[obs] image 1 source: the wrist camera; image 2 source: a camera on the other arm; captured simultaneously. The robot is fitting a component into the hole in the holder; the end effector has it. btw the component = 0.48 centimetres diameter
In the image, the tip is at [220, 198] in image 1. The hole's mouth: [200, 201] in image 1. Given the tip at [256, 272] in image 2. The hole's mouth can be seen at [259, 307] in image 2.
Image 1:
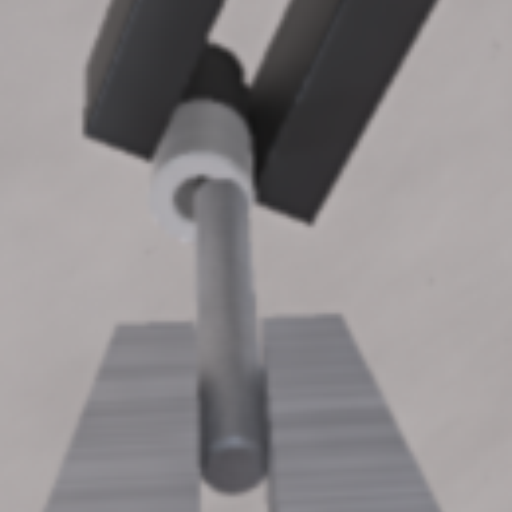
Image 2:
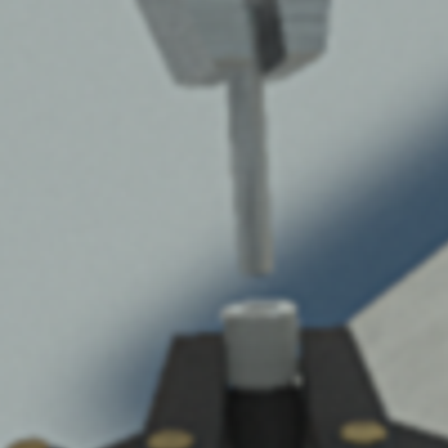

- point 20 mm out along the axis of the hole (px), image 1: [200, 339]
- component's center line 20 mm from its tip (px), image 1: [227, 336]
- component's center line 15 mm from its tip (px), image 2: [249, 159]
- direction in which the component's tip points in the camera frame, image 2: [0.06, 0.98, 0.20]
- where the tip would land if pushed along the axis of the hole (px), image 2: [258, 312]
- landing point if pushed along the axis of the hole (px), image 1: [220, 167]
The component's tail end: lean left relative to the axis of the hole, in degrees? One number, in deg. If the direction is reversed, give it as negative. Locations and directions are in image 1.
-1
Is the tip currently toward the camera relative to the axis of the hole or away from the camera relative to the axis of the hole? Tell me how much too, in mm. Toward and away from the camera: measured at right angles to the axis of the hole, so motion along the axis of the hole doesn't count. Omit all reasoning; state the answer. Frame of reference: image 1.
4 mm toward
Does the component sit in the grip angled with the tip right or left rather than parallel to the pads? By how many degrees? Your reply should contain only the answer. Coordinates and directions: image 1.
0°
